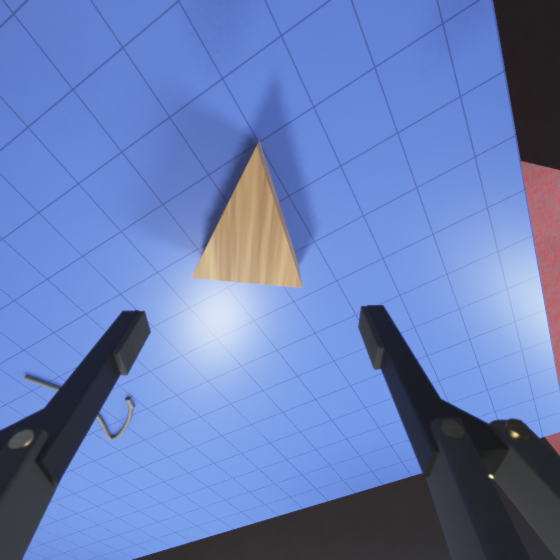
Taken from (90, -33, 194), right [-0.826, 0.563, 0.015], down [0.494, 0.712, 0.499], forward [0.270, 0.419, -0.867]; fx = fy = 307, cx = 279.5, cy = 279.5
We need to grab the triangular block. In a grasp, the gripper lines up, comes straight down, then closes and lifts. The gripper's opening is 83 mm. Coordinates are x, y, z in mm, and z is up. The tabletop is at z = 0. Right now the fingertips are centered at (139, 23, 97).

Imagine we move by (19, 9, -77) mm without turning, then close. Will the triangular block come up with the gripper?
Yes

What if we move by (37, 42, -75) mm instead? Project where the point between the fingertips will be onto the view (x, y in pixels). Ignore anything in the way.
(254, 317)

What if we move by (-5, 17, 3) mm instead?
(288, 346)

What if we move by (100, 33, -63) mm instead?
(173, 360)

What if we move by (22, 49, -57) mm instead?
(277, 330)
